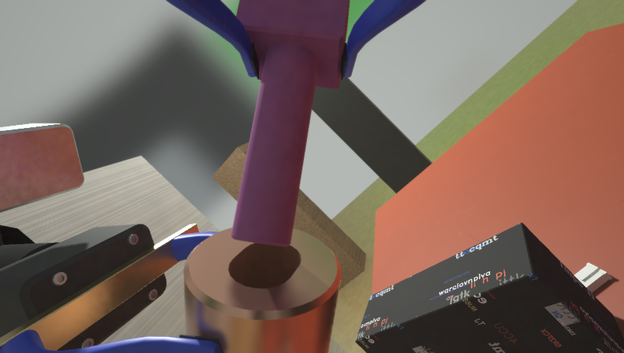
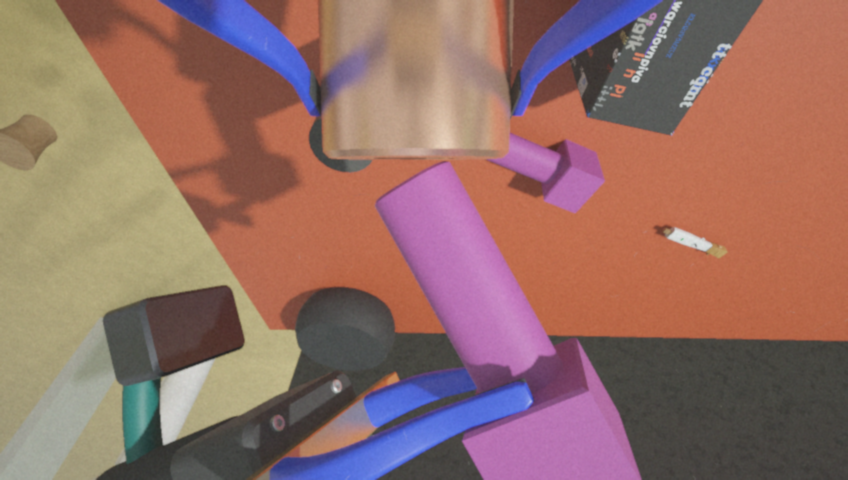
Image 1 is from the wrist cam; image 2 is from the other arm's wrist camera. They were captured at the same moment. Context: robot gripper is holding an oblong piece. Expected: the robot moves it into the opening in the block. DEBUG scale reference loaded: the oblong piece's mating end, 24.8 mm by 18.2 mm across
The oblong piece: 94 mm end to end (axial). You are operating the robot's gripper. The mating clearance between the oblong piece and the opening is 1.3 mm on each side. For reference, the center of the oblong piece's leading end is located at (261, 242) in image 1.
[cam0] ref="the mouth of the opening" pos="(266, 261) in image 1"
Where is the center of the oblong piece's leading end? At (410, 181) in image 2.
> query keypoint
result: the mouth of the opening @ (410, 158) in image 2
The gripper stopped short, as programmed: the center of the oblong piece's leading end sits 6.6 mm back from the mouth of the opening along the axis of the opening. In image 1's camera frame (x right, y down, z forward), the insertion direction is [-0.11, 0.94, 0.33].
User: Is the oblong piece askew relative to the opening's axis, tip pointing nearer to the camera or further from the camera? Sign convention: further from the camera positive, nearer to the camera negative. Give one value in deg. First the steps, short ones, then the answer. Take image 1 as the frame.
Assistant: If it were straight, the oblong piece would be seen about 58° from end-on
It's seen about 88° from end-on
Its rear end leans 88 - 58 = 30° further from the camera, so its tip points nearer to the camera
Final answer: -30
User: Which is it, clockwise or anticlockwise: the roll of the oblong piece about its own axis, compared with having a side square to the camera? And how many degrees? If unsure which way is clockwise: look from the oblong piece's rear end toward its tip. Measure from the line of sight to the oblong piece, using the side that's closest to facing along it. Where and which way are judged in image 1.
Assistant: 11 deg clockwise
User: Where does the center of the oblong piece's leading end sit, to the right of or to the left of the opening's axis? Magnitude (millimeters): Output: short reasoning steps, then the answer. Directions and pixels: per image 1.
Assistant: Tip at (261, 242), opening at (266, 261)
Gap along the axis ≈ 6.6 mm
Pushed straight in, it lands at (260, 260)
Its miss has a component of 6.2 px to the left
Scale that way ≈ 3.03 px/mm
Offset = 6.2 / 3.03 = 2.0 mm
Final answer: 2.0 mm left
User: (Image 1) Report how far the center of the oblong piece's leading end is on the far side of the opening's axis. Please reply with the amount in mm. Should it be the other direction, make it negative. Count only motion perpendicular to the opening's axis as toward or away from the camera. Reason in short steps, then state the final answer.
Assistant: Image 1: tip at (261, 242), opening at (266, 261)
Image 2: tip at (410, 181), opening at (410, 158)
Let g be the gap along the axis, d the offset away from image 1's camera, and s the offset to the right in image 1
s ≈ -2.0 mm
In image 1 it looks 6.0 mm out along the axis: 0.82 g + 0.57 d + 0.01 s = 6.0
In image 2 it looks -0.1 mm across the axis (right is positive): 0.88 d + 0.47 s = -0.1
Solving: g = 6.7 mm, d = 1.0 mm
Final answer: 1.0
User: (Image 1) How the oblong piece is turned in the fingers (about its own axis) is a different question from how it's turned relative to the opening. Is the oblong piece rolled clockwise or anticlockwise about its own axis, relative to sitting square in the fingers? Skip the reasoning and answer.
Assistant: Clockwise
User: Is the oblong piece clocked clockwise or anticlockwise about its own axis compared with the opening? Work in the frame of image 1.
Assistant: Anticlockwise
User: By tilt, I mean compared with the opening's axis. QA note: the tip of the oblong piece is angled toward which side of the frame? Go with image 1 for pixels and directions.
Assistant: Left
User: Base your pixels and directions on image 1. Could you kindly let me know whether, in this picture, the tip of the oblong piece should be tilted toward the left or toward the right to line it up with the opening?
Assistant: The tip should be tilted toward the right.
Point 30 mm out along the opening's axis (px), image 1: (272, 177)
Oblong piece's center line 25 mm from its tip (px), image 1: (274, 169)
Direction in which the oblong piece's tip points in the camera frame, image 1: [-0.15, 0.97, -0.19]
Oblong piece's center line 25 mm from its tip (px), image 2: (453, 258)
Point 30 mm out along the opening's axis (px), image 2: (411, 261)
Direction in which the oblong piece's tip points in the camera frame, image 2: [-0.49, -0.87, -0.01]
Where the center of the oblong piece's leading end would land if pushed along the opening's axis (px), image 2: (410, 158)
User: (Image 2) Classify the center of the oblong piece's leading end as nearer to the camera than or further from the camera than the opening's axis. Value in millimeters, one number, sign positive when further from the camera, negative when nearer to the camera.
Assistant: -2.2
